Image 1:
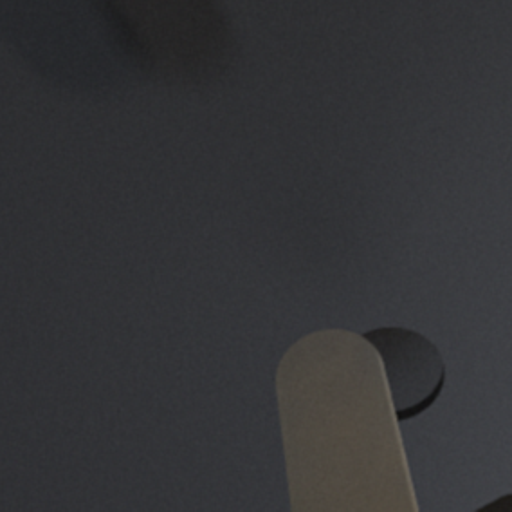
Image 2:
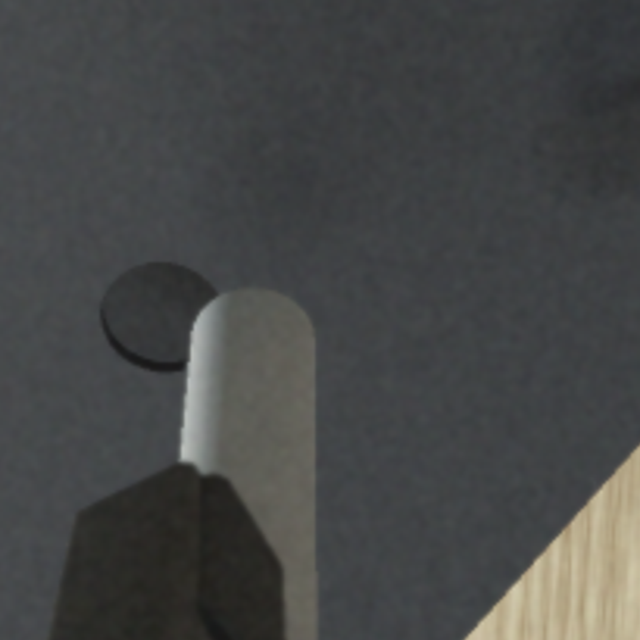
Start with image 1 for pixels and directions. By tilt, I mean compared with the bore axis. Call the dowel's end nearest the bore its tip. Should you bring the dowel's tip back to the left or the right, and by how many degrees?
The right, 4°

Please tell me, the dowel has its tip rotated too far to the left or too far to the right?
Too far to the left.

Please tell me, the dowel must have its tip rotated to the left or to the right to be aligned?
To the right.

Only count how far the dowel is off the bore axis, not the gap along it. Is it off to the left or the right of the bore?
left

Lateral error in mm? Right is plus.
-5.9 mm

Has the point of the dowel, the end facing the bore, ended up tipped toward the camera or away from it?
Away from it

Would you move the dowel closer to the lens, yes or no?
No

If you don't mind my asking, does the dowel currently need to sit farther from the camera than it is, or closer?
farther

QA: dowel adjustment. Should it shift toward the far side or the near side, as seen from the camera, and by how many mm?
Far side, 9.4 mm
